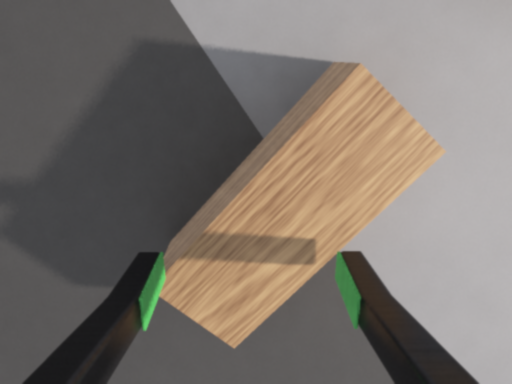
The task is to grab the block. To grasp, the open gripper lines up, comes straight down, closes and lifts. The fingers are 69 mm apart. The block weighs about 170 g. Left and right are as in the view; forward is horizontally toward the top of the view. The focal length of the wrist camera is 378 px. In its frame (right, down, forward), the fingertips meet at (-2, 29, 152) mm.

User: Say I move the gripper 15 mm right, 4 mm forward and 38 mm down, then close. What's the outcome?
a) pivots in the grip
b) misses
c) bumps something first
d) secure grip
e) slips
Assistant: c

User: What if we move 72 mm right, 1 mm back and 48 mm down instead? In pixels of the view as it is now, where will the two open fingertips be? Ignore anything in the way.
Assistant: (321, 218) and (452, 218)

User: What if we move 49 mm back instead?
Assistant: (173, 361) and (328, 360)
